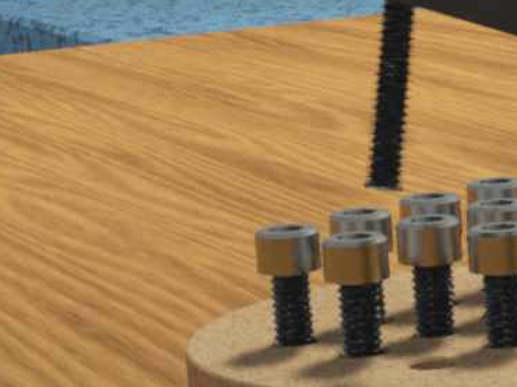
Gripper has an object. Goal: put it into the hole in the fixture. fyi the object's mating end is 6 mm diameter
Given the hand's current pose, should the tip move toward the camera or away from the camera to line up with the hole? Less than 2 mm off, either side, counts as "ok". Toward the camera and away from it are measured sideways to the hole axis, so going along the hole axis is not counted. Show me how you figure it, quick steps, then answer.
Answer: Tip at [383, 189], hole at [434, 363]
Gap along the axis ≈ 23.4 mm
Pushed straight in, it lands at [395, 354]
Its miss has a component of 11.6 px away from the camera
Scale that way ≈ 1.59 px/mm
Offset = 11.6 / 1.59 = 7.3 mm
So: Toward
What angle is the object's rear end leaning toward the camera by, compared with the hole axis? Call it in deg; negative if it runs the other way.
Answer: -6
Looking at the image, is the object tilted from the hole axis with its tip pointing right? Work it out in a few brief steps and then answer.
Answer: Tip at [383, 189]
20 mm back along its center line: [395, 45]
If it were straight, that would be at [373, 46]
The difference has a component of 22.6 px right
At about 7.23 px/mm, that's 22.6 / 7.23 = 3.1 mm
Its rear end leans asin(3.1 / 20) = 9° that way, so its tip points left
So: No
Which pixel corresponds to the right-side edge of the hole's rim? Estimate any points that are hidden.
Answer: [459, 361]
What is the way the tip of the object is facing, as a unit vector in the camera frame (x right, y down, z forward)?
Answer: [-0.09, 1.00, 0.00]
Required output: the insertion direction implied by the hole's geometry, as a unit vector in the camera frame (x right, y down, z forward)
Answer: [0.07, 0.99, 0.11]
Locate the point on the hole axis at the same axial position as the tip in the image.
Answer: [422, 195]
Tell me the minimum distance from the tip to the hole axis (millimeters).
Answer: 9.0
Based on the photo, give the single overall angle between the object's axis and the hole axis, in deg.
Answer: 11
